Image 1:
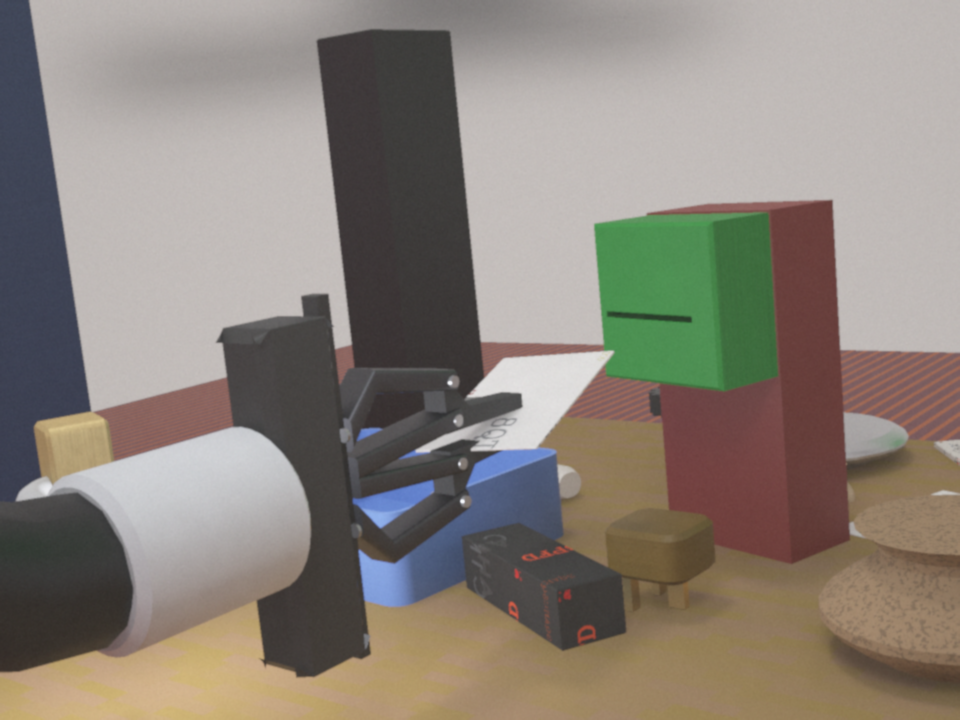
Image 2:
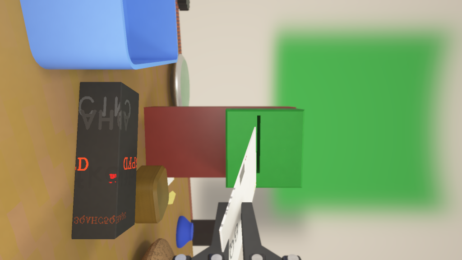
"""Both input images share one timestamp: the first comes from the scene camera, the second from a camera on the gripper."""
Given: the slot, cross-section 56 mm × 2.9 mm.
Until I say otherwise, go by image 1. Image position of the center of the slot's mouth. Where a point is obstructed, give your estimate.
[647, 317]

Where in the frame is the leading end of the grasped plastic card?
[558, 355]

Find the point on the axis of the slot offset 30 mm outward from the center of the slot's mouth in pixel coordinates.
[599, 327]

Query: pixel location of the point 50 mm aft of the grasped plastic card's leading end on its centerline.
[512, 407]

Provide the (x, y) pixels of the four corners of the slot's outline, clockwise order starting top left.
[606, 311], [691, 316], [691, 323], [606, 317]

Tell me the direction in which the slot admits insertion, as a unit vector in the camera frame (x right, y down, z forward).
[0.80, -0.18, 0.58]

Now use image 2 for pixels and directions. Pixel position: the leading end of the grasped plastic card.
[255, 157]

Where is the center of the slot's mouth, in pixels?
[258, 144]

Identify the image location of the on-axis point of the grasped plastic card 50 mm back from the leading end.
[240, 209]

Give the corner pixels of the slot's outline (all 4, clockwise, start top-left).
[257, 115], [260, 115], [259, 173], [256, 173]

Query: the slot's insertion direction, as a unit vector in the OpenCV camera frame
[0.00, -0.12, 0.99]

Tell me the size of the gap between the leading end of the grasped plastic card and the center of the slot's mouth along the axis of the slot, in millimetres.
55.7 mm

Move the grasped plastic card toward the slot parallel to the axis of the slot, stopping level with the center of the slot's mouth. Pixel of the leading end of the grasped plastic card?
[249, 144]

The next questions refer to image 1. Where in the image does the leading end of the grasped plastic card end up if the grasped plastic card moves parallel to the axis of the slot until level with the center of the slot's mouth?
[648, 334]

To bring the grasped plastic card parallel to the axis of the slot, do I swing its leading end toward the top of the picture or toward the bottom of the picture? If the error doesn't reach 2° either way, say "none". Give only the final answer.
down

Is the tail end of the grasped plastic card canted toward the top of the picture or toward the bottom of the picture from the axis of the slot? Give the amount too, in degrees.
down, 19°

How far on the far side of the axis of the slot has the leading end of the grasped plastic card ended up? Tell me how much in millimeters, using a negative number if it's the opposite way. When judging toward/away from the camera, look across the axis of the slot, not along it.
1.6

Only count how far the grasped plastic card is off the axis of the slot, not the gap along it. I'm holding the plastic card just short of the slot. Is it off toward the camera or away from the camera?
It's off away from the camera.

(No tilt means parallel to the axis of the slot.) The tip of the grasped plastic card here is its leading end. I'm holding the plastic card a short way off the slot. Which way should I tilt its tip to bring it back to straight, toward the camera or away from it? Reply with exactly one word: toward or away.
toward

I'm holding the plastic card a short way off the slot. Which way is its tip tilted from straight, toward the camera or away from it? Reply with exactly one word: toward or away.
away

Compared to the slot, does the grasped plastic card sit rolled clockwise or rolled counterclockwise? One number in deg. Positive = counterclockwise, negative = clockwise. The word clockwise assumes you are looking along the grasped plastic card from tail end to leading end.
0

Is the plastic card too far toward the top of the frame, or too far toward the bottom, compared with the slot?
Too far toward the bottom

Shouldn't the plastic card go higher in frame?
Yes
